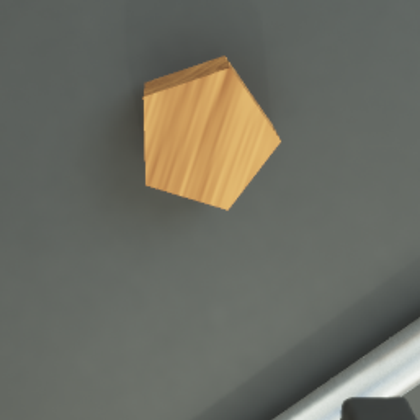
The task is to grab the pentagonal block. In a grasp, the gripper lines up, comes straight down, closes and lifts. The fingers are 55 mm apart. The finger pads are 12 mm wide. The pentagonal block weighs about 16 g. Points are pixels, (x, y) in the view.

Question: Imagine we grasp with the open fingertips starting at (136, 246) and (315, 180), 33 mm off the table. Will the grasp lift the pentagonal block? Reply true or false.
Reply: false
